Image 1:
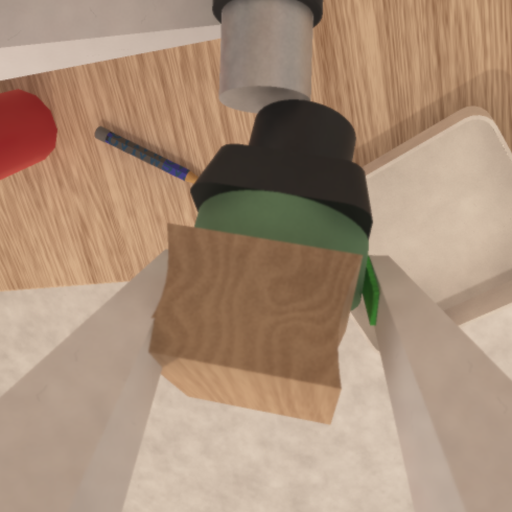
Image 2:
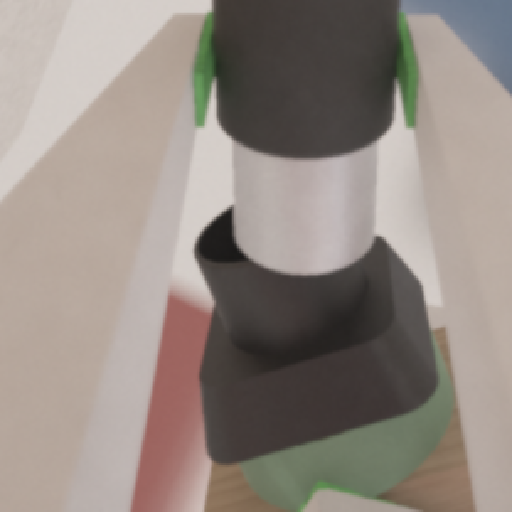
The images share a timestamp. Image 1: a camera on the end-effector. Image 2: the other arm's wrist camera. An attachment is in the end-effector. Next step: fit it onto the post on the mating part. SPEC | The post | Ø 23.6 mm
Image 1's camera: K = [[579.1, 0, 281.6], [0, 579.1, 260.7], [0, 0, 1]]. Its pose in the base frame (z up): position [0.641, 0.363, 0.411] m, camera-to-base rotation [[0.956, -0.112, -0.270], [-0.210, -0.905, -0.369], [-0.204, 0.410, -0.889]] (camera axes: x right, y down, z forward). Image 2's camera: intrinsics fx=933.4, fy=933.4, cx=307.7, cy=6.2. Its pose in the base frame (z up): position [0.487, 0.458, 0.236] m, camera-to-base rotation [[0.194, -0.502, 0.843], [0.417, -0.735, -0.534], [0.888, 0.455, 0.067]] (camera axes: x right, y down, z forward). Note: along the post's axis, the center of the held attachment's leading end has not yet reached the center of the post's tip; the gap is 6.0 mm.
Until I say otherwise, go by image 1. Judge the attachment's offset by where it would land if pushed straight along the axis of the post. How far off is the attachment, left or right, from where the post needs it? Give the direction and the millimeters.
10.8 mm right
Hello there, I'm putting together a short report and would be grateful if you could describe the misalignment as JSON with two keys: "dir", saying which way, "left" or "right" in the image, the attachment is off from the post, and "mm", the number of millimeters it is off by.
{"dir": "right", "mm": 10.8}
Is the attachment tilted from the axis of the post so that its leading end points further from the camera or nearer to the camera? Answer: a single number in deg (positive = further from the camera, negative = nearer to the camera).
20
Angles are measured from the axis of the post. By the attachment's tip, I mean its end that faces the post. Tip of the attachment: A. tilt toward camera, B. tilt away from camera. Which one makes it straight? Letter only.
A
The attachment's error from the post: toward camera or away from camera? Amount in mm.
Away from camera, 6.6 mm.
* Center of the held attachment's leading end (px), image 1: (305, 131)
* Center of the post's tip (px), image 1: (265, 101)
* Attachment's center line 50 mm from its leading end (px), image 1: (266, 307)
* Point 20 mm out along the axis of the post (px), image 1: (262, 178)
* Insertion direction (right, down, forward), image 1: [0.03, -1.00, 0.03]
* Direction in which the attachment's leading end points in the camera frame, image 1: [0.20, -0.91, 0.36]
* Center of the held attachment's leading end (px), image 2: (263, 221)
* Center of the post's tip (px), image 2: (304, 228)
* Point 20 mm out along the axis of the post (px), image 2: (304, 321)
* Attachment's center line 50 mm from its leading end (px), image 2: (355, 441)
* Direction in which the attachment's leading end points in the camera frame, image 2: [-0.34, -0.91, -0.24]
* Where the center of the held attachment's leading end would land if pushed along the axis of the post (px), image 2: (263, 193)
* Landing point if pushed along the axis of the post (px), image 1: (305, 109)
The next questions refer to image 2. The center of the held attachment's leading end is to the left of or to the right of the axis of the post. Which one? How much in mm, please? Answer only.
Left, 7.2 mm
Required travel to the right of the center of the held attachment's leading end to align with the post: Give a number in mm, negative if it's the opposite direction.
7.2
